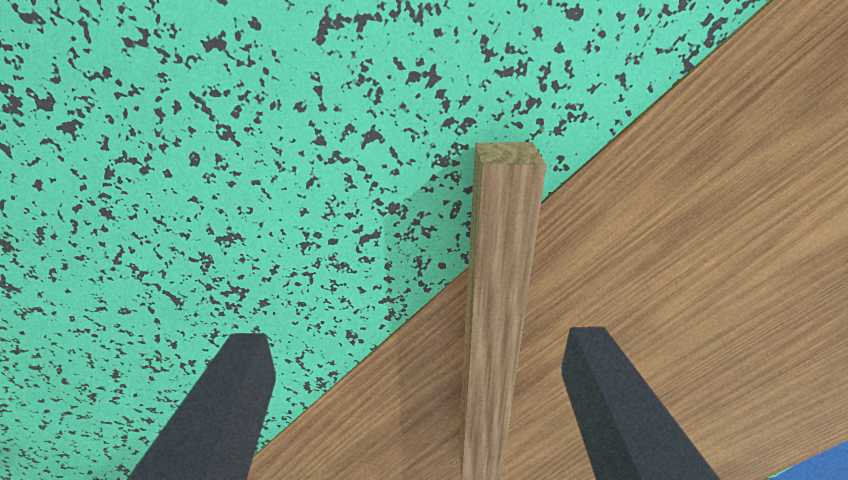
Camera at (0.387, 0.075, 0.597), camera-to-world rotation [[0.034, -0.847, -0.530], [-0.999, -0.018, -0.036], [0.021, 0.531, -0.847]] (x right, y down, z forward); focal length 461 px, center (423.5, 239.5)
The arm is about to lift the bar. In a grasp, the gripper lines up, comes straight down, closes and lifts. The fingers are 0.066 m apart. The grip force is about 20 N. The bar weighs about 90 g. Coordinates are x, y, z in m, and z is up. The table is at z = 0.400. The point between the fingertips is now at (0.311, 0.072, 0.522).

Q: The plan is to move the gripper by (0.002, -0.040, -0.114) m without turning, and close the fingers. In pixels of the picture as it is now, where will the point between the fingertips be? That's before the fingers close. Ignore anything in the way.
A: (508, 155)

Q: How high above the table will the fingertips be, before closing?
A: 0.008 m

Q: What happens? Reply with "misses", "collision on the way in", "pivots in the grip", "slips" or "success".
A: success
